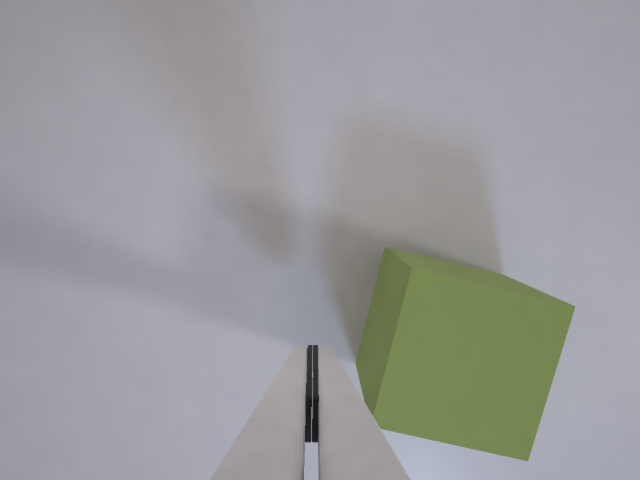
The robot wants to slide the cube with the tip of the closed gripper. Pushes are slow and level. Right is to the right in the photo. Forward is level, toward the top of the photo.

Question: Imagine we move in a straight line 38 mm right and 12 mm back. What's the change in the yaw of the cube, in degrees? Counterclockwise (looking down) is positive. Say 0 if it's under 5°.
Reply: 28
